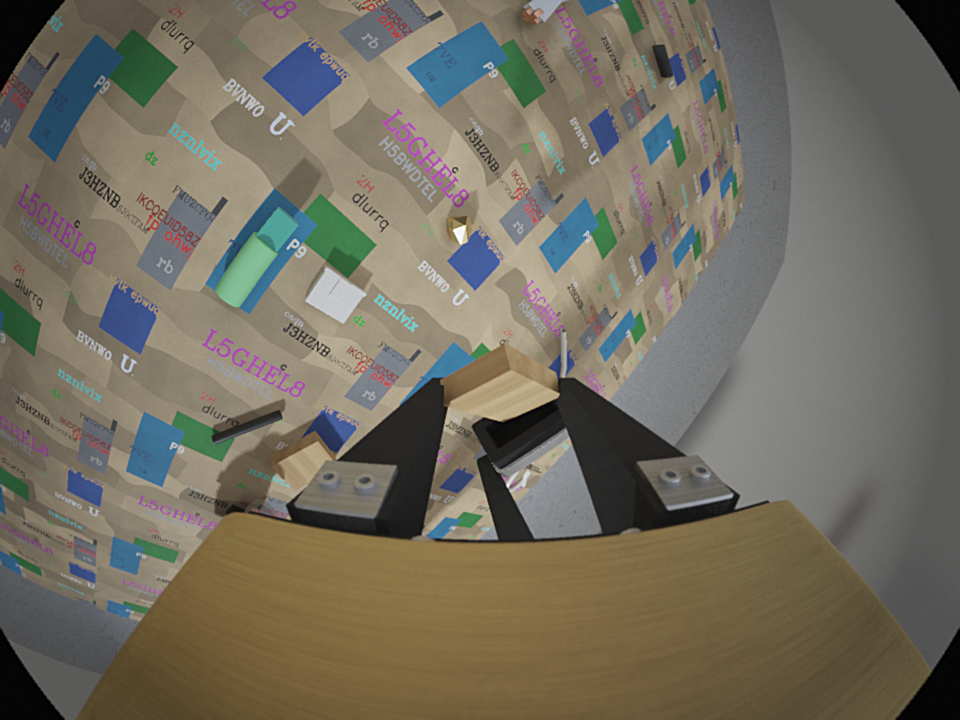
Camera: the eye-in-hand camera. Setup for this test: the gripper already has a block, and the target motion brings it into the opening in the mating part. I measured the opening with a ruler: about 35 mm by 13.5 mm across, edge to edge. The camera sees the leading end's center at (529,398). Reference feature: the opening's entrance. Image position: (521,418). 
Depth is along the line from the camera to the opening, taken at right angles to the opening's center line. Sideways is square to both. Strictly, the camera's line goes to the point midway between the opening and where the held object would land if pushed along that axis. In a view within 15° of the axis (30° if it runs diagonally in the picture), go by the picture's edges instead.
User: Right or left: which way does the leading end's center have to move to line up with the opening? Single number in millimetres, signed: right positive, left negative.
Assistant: -7.9

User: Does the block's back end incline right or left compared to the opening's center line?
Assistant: left

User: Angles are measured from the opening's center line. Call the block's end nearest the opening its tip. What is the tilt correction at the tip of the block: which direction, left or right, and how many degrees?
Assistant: Left, 22°

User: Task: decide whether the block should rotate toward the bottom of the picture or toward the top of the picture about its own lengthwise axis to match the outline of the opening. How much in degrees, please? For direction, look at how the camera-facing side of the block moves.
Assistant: 20 degrees up

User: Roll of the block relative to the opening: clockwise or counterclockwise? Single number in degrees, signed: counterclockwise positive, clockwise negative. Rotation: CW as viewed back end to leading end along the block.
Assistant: -20

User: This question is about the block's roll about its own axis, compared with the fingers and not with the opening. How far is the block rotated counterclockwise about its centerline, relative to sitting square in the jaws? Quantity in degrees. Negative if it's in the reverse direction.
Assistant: 14

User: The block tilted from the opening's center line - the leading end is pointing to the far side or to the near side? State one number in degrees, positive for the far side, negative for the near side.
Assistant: 1

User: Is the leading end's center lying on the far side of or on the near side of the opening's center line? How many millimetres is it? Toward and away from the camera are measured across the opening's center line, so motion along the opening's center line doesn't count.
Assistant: 3.8 mm to the far side

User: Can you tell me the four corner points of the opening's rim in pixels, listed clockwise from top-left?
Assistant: (484,427), (544,388), (559,408), (497,449)

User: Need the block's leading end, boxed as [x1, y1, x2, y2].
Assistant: [498, 372, 563, 422]

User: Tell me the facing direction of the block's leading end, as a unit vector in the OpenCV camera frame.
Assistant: [0.62, 0.29, 0.73]

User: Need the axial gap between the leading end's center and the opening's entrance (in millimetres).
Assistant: 7.4

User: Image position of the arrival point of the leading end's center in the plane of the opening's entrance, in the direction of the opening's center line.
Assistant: (532,404)
